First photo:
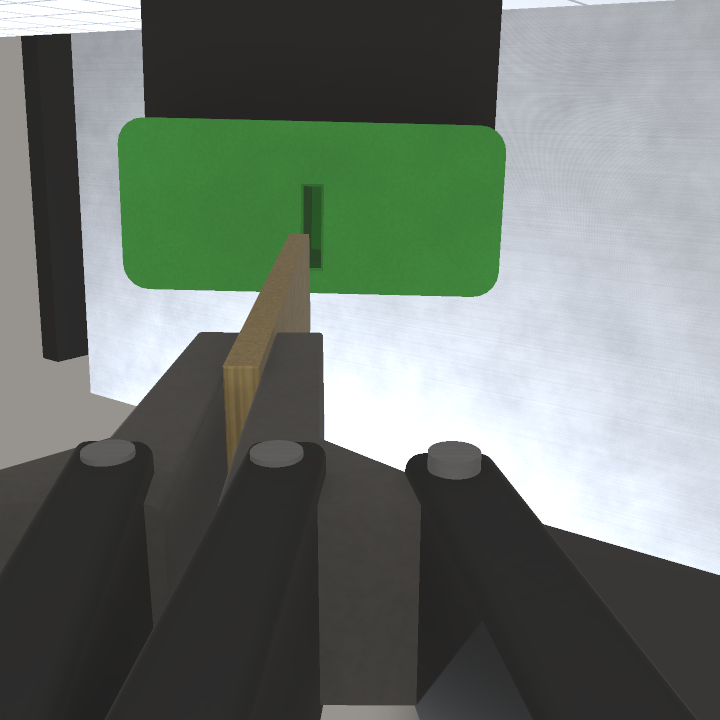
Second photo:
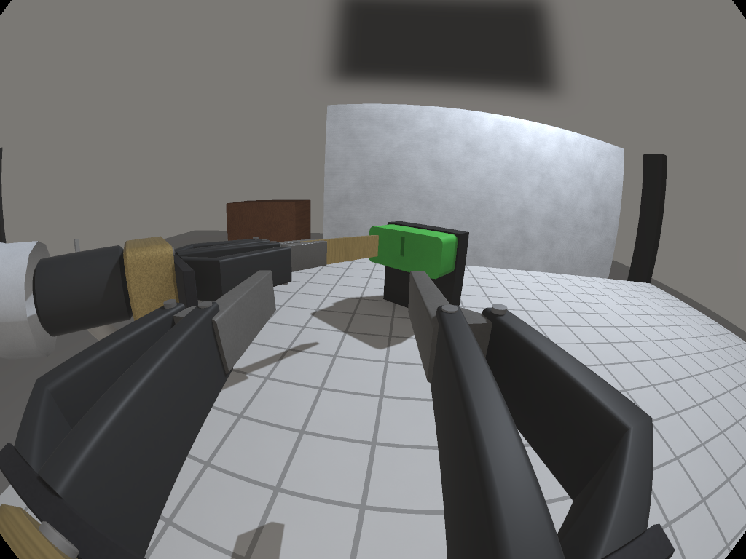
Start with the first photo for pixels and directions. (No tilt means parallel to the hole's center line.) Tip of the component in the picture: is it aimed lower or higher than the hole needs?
higher
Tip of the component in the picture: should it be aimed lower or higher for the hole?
lower
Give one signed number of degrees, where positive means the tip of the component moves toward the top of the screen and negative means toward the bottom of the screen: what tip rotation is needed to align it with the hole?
-3
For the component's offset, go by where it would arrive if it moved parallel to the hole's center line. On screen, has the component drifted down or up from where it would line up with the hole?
Down
